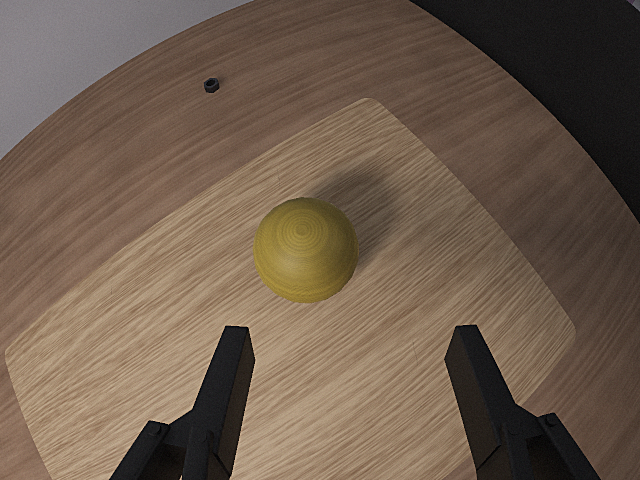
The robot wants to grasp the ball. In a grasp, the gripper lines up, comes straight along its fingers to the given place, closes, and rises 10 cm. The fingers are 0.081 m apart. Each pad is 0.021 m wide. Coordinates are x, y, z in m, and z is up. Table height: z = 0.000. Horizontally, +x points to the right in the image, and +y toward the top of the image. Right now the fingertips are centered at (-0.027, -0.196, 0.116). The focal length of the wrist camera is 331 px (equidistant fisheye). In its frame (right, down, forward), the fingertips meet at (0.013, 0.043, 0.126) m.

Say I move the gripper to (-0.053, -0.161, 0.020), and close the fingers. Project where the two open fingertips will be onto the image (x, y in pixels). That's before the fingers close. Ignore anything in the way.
(248, 301) and (362, 302)

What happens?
A finger catches its edge, and pushes it aside.

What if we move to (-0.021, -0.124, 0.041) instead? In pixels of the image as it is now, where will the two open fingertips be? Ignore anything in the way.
(289, 241) and (408, 241)

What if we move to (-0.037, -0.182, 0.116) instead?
(229, 311) and (424, 312)

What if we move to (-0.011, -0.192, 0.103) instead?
(293, 338) and (469, 334)

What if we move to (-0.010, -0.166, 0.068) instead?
(303, 295) and (443, 294)

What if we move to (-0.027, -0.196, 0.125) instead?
(247, 344) and (456, 342)

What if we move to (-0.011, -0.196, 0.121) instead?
(287, 345) and (486, 339)

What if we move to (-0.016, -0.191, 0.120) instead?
(276, 333) and (474, 329)
